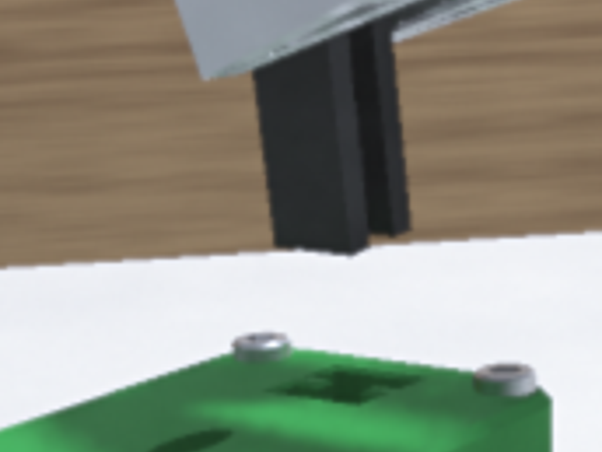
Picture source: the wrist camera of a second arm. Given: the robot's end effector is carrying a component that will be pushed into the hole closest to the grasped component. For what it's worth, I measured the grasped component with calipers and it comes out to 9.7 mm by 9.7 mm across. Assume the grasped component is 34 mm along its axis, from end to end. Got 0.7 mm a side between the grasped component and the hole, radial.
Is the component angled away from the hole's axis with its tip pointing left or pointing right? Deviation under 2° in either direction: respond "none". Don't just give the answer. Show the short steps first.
Tip at [343, 238]
10 mm back along its center line: [332, 138]
If it were straight, that would be at [337, 136]
The difference has a component of 5.7 px left
At about 10.35 px/mm, that's 5.7 / 10.35 = 0.6 mm
Its tail end leans asin(0.6 / 10) = 3° that way, so its tip points right
Answer: Right
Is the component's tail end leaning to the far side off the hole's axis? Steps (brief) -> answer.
If it were straight, the component would be seen about 79° from end-on
It's seen about 75° from end-on
Its tail end leans 79 - 75 = 4° to the near side, so its tip points to the far side
Answer: No
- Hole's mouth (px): [346, 384]
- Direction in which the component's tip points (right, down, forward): [0.09, 0.91, 0.41]
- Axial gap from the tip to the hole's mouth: 14.8 mm
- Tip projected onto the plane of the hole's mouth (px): [351, 385]
